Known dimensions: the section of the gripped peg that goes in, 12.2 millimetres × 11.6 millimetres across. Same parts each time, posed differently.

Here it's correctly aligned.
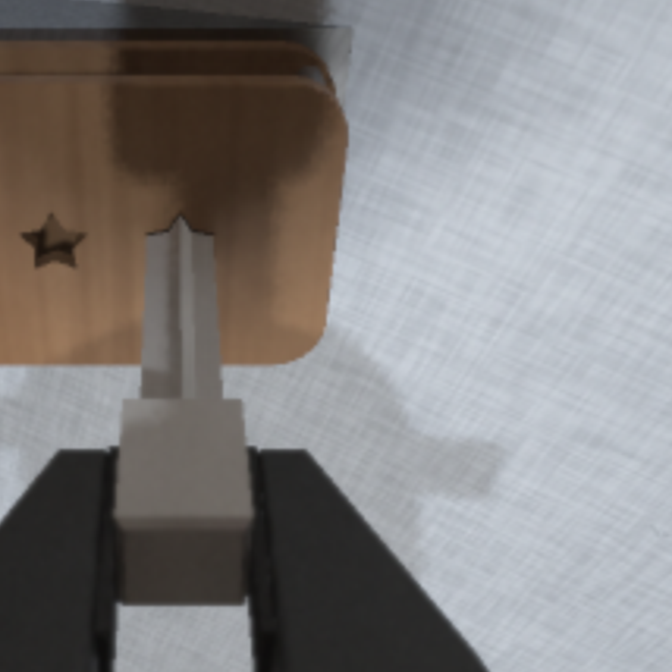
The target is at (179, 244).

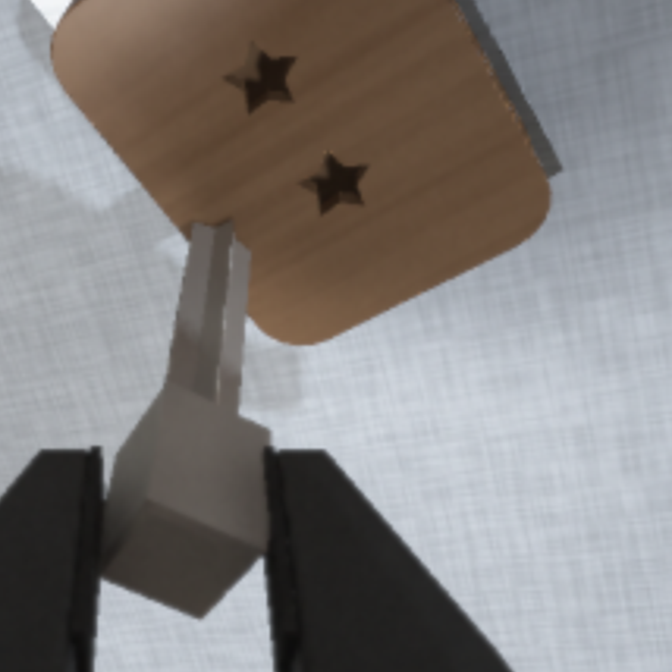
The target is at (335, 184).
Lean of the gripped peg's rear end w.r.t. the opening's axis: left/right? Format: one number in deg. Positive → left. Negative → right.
0

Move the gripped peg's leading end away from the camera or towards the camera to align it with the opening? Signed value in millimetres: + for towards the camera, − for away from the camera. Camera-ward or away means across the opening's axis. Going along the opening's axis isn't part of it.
12

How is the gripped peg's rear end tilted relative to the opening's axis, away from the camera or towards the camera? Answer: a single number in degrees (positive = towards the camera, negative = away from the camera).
1

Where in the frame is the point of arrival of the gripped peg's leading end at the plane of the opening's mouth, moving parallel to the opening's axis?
(217, 240)

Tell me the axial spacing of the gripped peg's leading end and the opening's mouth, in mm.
1 mm

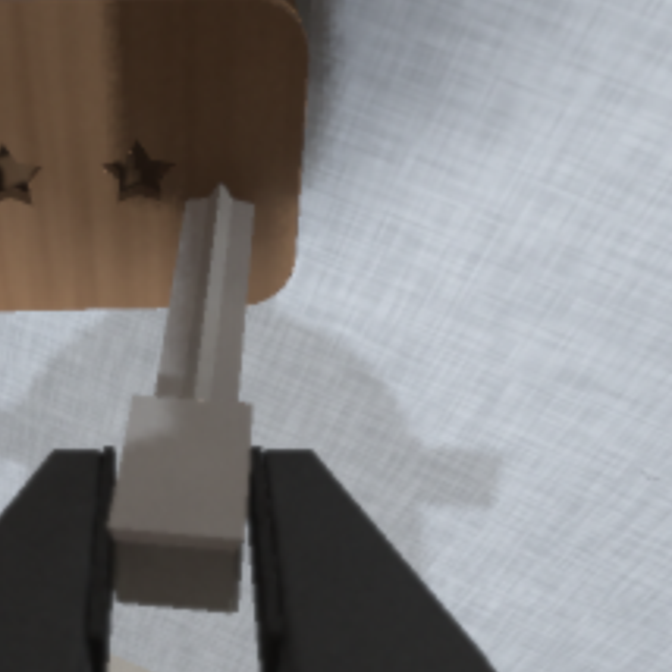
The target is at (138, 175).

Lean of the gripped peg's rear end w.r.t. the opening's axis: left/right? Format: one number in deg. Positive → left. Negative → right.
7

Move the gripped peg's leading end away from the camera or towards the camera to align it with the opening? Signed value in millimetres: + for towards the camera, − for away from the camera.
6

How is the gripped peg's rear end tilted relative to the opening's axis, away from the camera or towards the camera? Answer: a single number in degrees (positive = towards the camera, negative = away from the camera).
-7

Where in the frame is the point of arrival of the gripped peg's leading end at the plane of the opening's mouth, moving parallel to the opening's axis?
(219, 204)

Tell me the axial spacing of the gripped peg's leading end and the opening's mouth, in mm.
2 mm

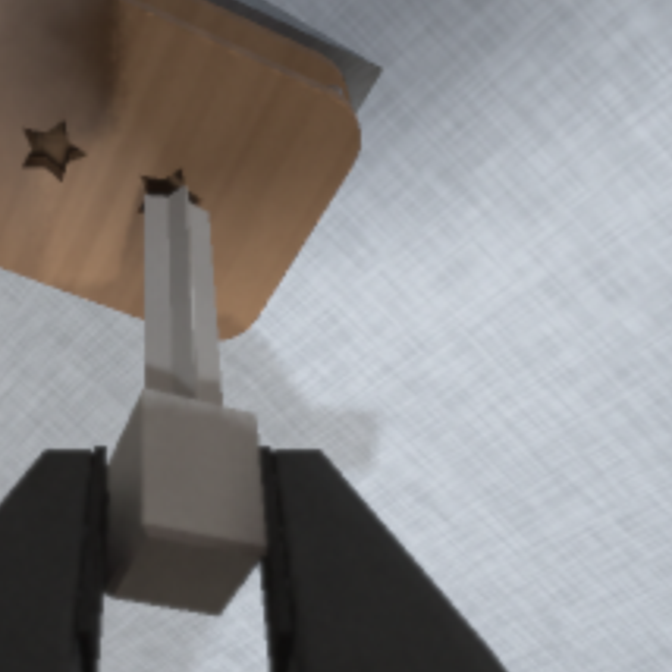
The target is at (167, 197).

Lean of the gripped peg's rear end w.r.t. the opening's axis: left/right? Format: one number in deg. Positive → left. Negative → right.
-2

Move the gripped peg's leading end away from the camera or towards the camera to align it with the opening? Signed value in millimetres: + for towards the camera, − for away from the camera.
-3

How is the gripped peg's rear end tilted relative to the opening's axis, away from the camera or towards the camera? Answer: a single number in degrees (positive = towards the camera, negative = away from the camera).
-6

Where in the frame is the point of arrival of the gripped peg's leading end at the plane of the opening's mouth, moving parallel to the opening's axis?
(173, 183)

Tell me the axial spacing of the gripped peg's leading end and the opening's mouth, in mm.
10 mm

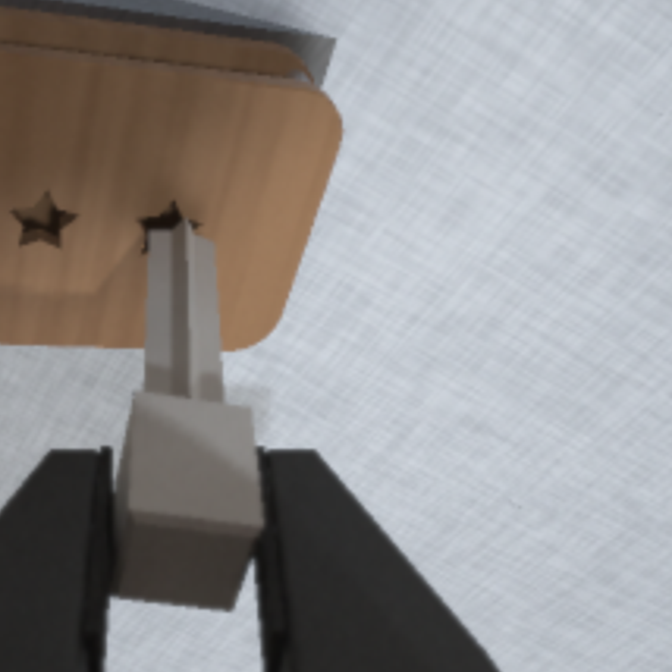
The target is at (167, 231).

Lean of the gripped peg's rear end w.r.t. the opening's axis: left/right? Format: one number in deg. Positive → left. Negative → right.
10

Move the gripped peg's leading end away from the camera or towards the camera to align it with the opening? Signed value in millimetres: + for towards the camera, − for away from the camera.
1

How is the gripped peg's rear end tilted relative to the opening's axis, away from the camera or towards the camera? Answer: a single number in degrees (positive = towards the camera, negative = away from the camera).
6

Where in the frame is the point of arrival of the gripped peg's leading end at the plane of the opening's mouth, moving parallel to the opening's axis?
(175, 232)

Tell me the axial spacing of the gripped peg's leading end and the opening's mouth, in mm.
4 mm

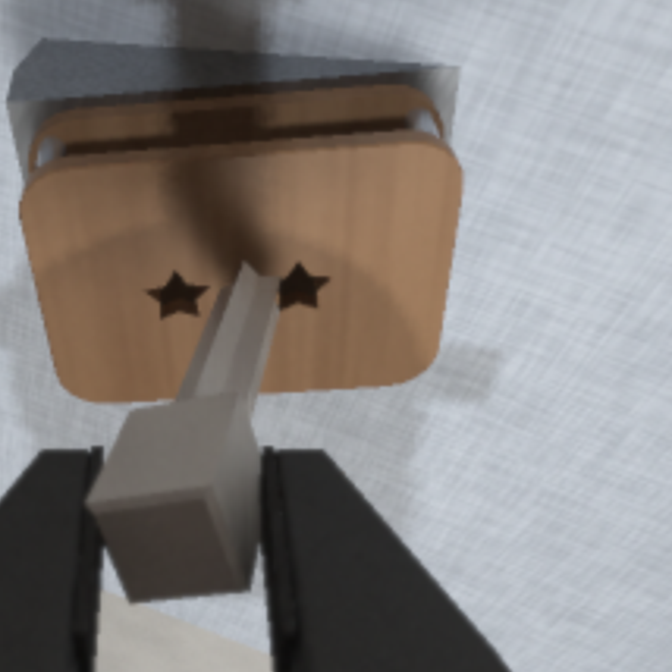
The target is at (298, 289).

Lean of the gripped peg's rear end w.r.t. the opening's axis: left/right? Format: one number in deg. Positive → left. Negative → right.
10

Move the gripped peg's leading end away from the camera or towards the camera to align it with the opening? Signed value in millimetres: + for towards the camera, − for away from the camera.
-4

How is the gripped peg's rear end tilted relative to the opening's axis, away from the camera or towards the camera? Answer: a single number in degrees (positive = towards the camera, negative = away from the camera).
16

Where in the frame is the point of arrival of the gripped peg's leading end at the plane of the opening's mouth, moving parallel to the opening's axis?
(252, 281)

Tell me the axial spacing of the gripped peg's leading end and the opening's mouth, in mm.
3 mm
